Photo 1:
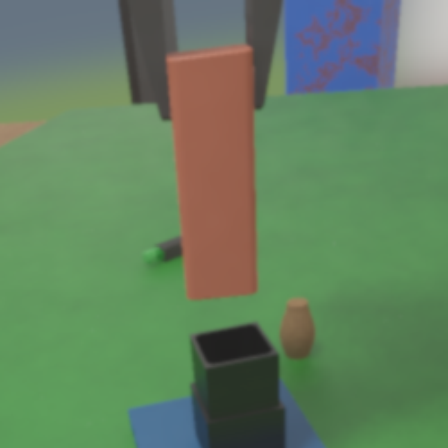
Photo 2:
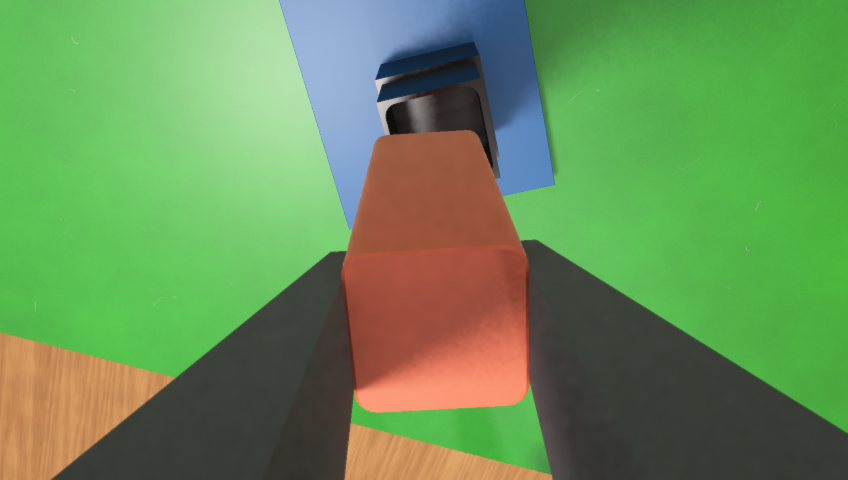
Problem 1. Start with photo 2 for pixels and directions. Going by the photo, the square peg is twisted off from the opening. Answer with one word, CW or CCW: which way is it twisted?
CW
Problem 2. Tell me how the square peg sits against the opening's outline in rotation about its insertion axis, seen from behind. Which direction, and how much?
Clockwise, 10 degrees
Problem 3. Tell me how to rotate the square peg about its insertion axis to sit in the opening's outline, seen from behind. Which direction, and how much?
Counterclockwise, 10 degrees
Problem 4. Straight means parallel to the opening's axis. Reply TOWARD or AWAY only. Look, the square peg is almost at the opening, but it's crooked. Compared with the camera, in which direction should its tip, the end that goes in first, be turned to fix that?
TOWARD
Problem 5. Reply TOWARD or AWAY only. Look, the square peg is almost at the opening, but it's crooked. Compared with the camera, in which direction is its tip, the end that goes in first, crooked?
AWAY
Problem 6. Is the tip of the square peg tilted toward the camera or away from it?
away
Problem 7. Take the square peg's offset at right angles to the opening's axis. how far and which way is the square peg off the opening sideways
3.7 mm left
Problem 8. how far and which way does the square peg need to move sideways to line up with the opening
3.7 mm right
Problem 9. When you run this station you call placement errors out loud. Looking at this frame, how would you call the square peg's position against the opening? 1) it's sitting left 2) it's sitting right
1
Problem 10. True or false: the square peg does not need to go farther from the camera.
True
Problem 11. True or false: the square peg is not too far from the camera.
False
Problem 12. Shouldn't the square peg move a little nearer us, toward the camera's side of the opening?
Yes
